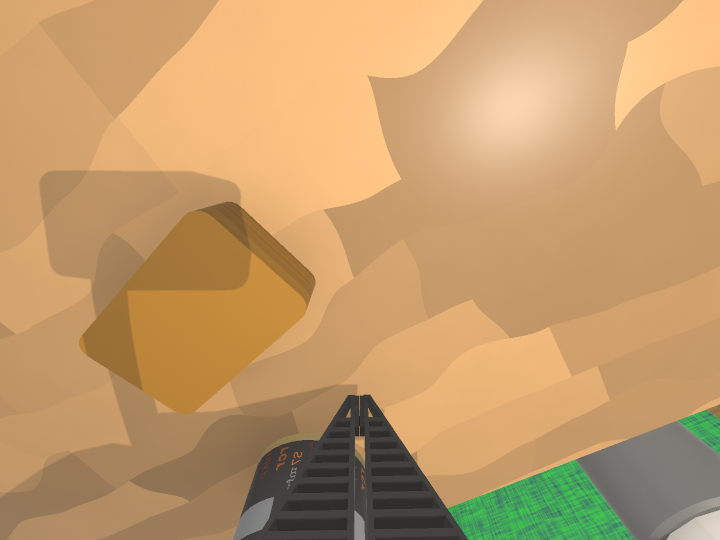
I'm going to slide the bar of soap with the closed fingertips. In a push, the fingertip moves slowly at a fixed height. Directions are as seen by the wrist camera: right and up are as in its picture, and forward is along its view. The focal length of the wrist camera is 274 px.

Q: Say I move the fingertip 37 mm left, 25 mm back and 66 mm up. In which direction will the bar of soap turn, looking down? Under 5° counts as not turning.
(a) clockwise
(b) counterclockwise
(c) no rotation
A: b

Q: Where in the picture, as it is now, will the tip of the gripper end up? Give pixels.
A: [278, 281]

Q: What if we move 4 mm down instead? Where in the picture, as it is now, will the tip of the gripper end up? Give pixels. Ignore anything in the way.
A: [359, 406]
